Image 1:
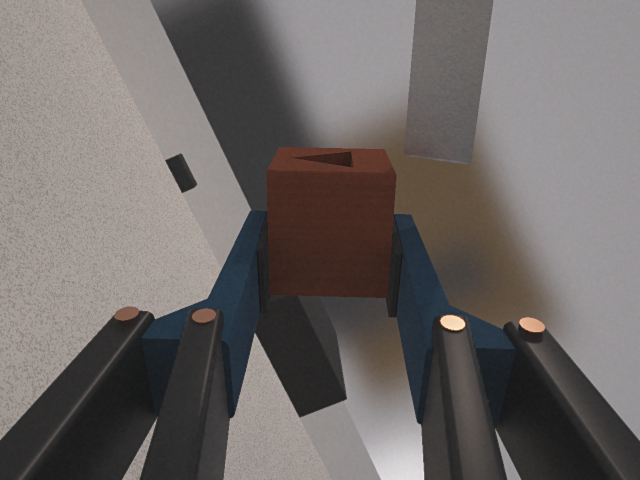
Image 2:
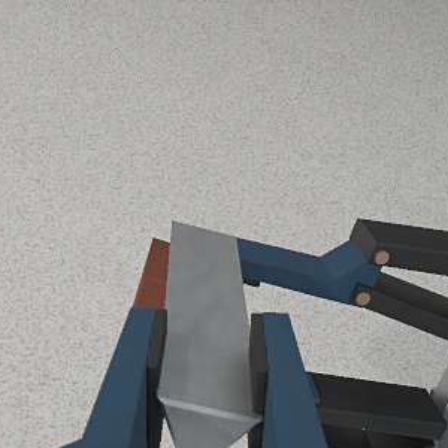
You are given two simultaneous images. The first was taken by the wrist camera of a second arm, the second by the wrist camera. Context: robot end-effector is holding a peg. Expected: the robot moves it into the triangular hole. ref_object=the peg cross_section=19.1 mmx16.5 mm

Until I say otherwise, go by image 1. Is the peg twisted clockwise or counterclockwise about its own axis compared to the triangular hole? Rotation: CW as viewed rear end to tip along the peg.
Counterclockwise

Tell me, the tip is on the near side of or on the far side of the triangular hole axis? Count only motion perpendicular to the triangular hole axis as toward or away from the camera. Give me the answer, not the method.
Far side

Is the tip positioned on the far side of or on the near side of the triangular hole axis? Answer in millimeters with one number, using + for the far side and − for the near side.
5.9

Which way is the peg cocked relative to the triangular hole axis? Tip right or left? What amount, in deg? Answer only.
0°

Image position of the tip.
(441, 156)

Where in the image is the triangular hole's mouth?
(331, 158)

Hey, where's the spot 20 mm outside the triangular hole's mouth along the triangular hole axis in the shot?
(333, 85)

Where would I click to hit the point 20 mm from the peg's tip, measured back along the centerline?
(450, 84)

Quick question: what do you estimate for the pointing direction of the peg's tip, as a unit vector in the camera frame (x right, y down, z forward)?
[-0.01, 0.92, 0.40]

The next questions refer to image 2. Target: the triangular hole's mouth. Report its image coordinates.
(175, 337)

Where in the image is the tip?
(199, 245)

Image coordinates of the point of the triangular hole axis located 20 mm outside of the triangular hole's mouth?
(172, 369)

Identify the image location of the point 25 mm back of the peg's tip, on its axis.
(199, 278)

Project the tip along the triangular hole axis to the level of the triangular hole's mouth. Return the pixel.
(199, 244)

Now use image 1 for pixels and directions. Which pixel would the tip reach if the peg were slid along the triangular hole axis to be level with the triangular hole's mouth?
(441, 159)

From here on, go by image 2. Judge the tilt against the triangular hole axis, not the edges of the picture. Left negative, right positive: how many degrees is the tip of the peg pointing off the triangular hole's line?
-2°

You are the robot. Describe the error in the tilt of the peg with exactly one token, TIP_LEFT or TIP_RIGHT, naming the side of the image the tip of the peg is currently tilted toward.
TIP_LEFT
